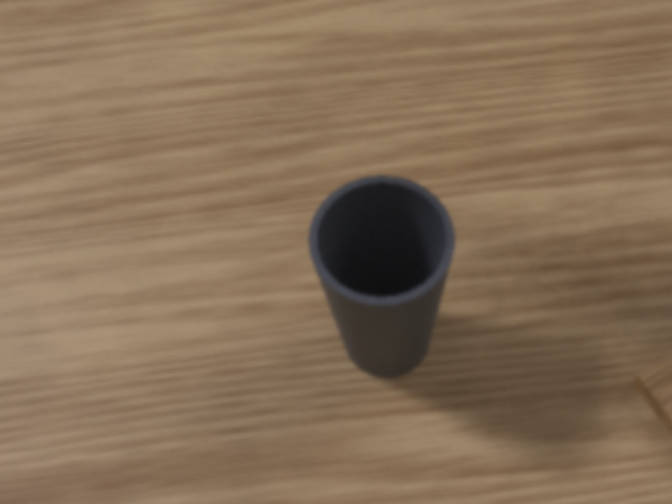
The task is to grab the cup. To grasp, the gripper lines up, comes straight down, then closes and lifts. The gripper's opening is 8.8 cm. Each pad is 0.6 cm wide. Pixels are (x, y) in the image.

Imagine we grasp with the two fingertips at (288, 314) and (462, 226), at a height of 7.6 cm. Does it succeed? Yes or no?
Yes
